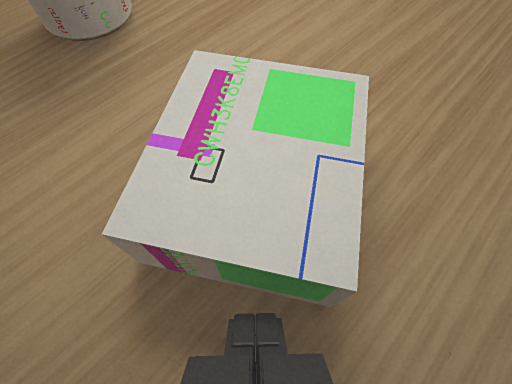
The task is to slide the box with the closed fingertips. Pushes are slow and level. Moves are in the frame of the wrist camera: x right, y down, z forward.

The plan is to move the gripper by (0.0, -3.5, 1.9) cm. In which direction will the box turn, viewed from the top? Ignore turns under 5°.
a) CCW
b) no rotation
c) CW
b

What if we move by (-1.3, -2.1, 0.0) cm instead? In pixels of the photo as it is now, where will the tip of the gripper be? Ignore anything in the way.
(226, 287)
